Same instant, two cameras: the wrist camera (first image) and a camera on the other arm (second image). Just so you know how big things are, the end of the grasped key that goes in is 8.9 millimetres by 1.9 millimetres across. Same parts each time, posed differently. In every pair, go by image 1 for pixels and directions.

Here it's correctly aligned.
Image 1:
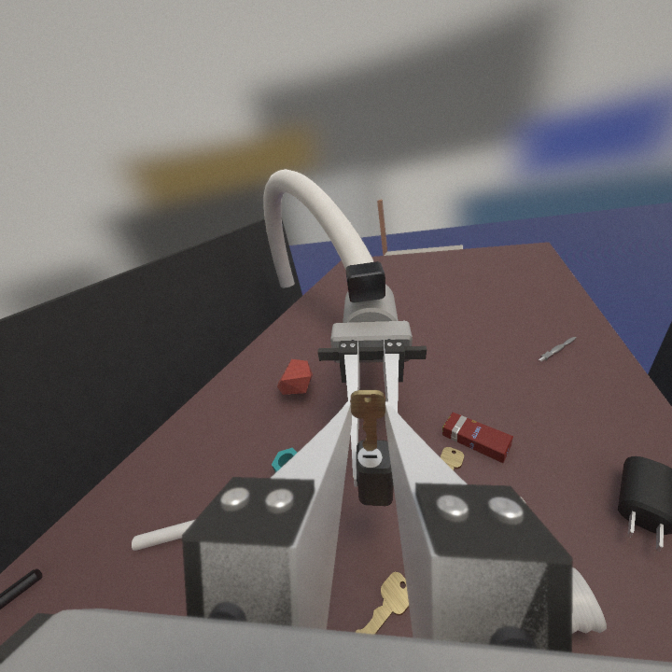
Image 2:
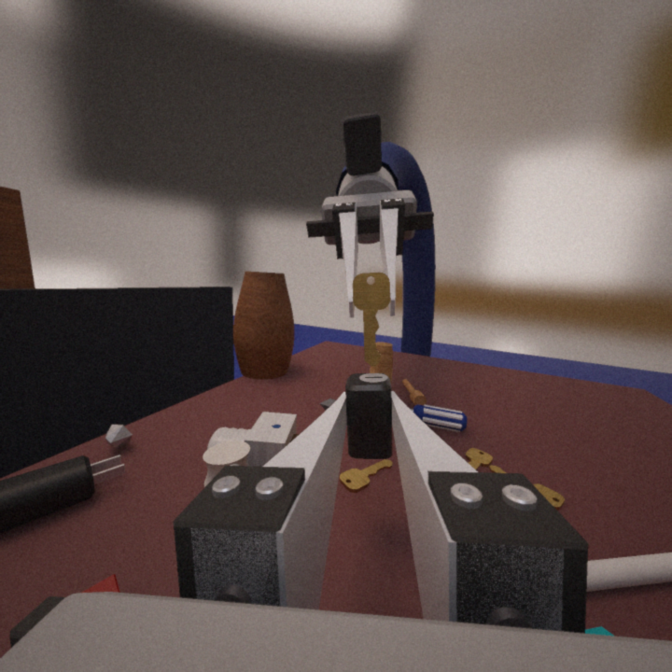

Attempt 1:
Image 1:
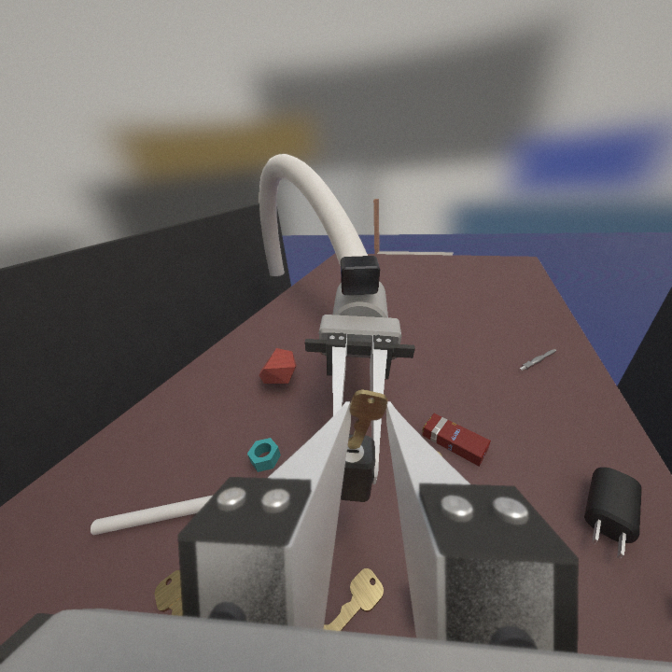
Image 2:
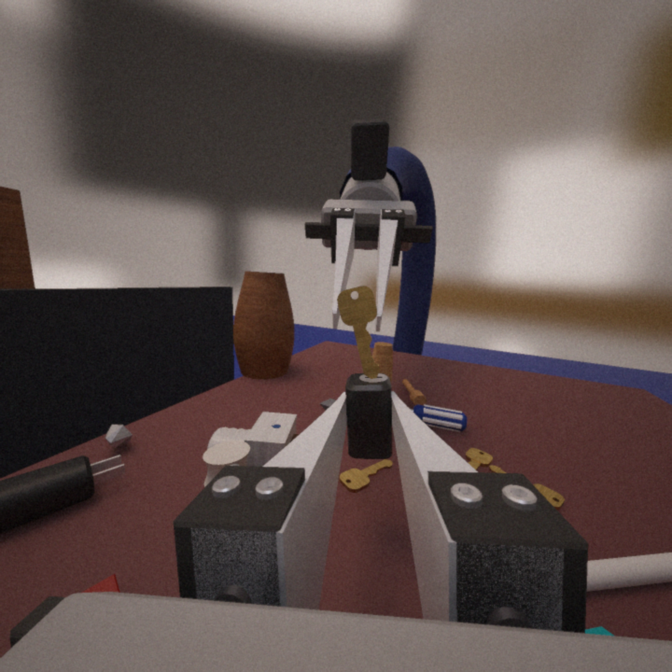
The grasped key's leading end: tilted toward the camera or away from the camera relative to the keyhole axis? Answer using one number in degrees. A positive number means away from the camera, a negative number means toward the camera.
0
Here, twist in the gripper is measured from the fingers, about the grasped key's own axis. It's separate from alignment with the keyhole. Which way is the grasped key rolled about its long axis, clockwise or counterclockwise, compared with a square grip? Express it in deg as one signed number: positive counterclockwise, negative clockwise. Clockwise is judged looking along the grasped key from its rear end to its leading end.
0
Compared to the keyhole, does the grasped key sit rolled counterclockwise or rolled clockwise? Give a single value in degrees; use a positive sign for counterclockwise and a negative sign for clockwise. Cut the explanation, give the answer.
0
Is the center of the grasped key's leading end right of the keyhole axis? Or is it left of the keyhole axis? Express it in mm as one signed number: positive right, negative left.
0
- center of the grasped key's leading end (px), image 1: [351, 447]
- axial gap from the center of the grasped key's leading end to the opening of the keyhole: 0 mm
